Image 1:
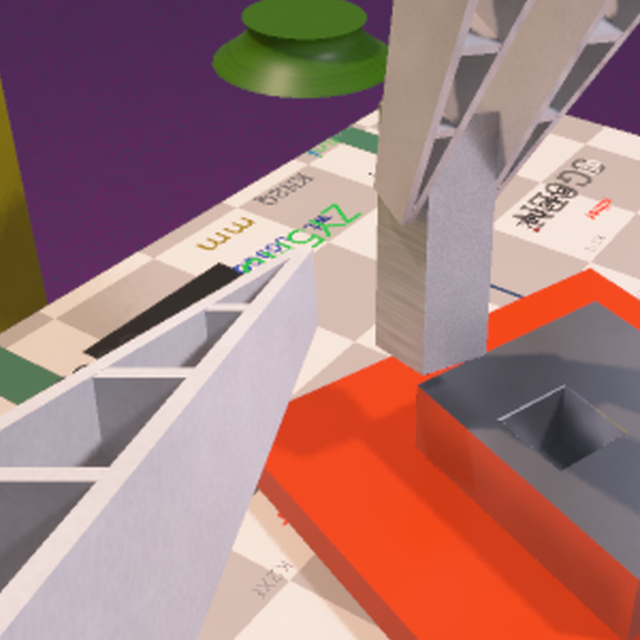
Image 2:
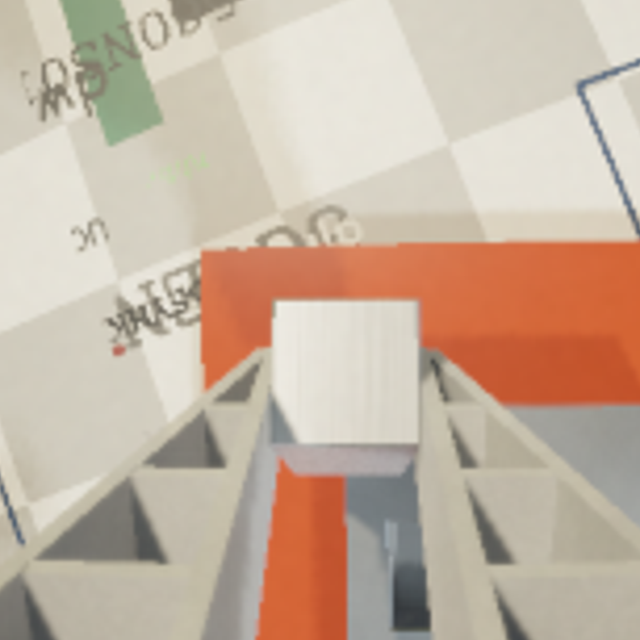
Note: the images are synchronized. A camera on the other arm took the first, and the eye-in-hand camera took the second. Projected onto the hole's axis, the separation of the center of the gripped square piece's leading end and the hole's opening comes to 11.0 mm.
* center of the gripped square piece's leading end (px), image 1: (430, 351)
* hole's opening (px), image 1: (562, 425)
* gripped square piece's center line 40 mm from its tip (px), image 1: (436, 194)
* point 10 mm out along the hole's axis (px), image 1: (566, 393)
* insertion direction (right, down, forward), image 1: [-0.07, 0.84, 0.54]
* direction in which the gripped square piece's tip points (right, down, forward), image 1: [-0.06, 0.93, 0.36]
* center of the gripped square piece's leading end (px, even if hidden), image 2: (348, 423)
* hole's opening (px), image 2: (444, 577)
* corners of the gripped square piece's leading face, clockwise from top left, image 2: (299, 373), (398, 373), (398, 473), (298, 472)
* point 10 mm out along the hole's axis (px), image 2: (442, 587)
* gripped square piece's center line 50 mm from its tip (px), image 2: (346, 383)
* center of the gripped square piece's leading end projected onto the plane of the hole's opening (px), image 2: (356, 420)
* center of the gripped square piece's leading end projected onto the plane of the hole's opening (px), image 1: (429, 386)

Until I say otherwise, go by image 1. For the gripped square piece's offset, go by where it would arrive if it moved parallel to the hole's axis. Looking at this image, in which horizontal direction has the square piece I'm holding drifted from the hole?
To the left.

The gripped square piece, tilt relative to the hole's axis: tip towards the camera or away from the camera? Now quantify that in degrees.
towards, 12°

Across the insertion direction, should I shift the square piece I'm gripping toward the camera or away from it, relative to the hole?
I should shift it toward the camera.

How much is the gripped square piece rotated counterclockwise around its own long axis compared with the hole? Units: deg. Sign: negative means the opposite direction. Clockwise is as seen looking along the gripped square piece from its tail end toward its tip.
0
